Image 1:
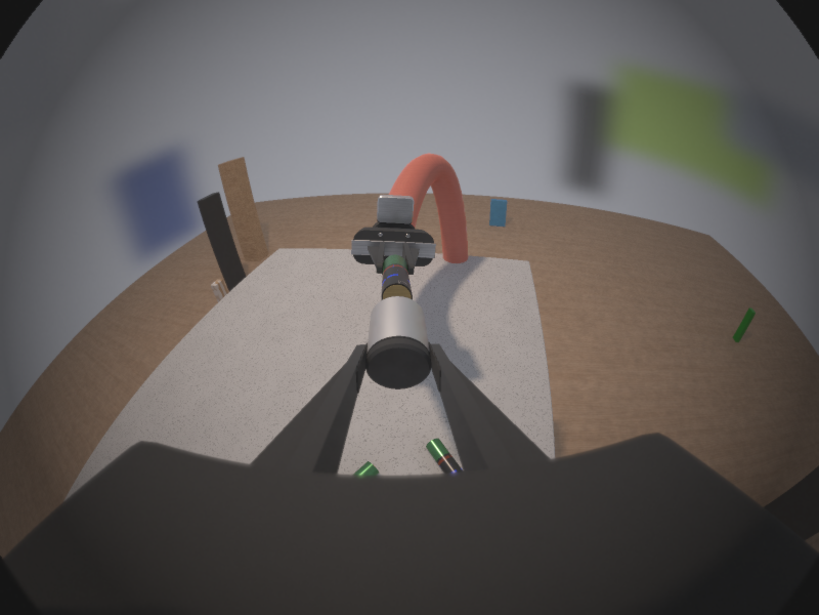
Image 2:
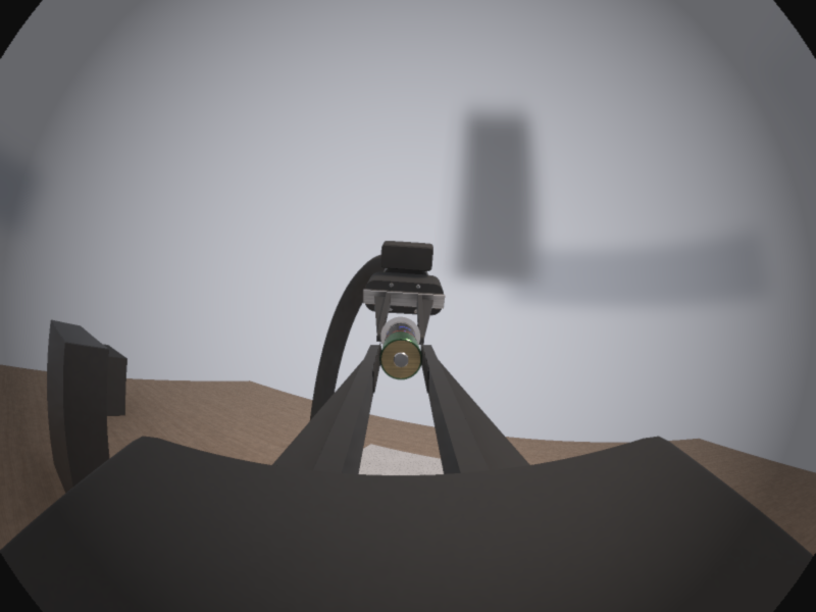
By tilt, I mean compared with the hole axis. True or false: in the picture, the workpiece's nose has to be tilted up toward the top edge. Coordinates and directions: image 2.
False

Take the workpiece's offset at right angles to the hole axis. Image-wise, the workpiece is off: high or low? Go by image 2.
Low

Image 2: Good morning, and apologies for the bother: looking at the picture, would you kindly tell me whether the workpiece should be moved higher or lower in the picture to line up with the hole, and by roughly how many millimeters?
Higher, by 2.0 mm

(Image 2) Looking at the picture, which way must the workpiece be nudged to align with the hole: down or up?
Up
